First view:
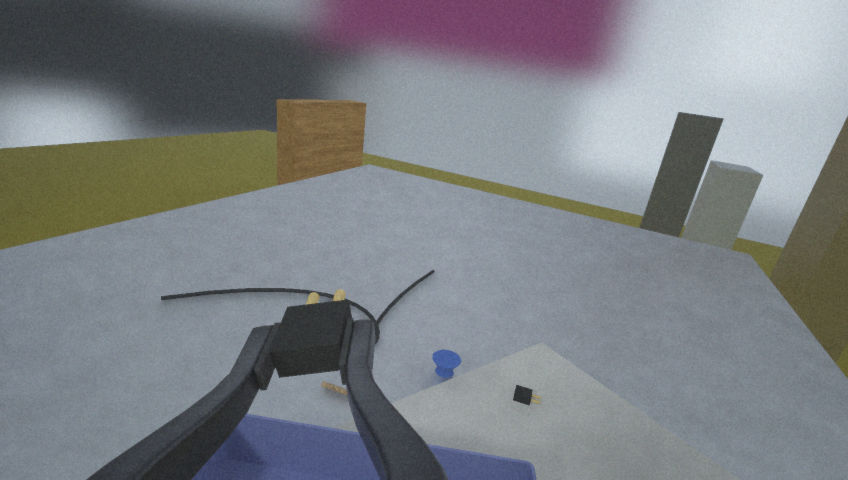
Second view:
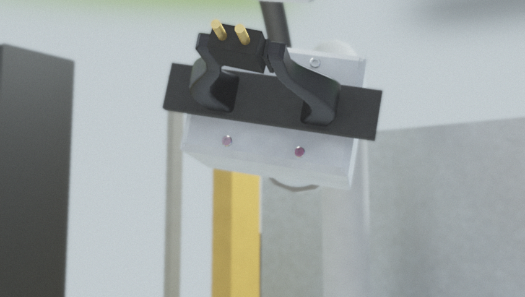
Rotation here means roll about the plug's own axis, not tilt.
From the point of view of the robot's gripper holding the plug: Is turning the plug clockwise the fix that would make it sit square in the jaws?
yes
